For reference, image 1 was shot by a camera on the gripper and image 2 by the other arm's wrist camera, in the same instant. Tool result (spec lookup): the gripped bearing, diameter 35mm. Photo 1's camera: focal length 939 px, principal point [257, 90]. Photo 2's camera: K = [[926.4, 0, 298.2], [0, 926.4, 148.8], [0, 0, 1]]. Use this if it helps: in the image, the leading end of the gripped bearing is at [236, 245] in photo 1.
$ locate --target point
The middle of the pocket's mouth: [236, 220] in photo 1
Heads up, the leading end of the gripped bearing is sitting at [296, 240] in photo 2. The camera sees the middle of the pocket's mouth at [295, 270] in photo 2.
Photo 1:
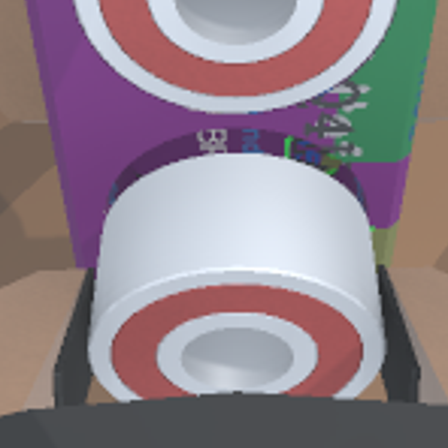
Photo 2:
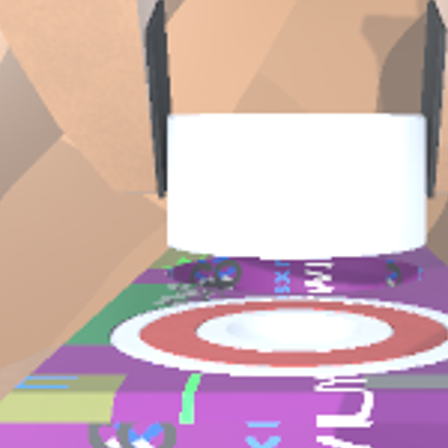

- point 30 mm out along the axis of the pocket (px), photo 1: [237, 429]
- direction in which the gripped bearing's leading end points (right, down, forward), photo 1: [-0.02, -0.67, 0.74]
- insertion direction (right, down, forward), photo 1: [-0.02, -0.67, 0.74]
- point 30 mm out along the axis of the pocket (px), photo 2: [295, 50]
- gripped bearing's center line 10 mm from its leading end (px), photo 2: [296, 167]
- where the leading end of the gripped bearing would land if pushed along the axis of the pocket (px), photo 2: [296, 270]
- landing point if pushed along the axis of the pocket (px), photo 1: [236, 221]
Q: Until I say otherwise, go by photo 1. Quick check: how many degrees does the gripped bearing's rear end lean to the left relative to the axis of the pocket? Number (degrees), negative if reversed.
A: 0
